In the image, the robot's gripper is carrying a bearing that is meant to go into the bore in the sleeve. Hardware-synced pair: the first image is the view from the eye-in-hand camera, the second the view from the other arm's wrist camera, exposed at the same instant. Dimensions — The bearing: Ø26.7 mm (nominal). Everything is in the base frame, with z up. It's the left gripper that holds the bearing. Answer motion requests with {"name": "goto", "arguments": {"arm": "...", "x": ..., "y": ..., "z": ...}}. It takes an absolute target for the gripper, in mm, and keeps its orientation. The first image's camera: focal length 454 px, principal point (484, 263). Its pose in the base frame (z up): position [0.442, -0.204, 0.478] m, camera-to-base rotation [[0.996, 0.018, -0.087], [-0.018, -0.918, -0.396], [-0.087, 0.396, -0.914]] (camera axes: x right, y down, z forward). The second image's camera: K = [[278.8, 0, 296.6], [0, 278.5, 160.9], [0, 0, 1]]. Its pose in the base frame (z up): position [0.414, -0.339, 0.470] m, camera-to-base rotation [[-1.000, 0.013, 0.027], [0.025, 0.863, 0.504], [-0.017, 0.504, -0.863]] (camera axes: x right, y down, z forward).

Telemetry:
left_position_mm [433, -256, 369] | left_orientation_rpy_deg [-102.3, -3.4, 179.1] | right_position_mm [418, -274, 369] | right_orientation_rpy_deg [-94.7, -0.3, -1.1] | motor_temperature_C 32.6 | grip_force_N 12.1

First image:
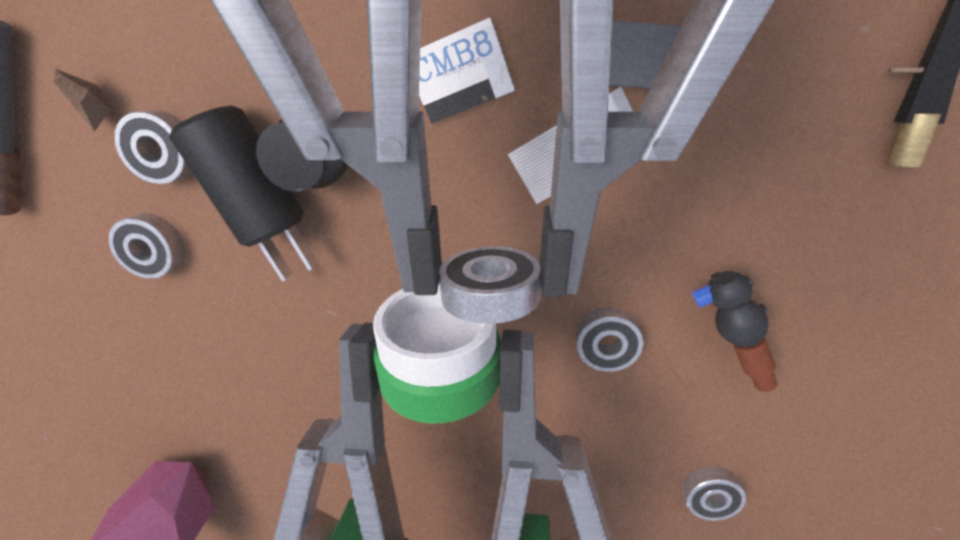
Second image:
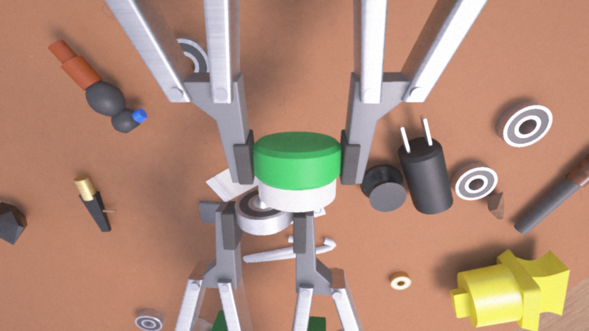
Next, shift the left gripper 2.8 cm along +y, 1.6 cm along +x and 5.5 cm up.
{"name": "goto", "arguments": {"arm": "left", "x": 449, "y": -228, "z": 424}}

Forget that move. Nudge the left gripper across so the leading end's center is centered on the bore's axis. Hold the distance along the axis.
{"name": "goto", "arguments": {"arm": "left", "x": 418, "y": -256, "z": 372}}
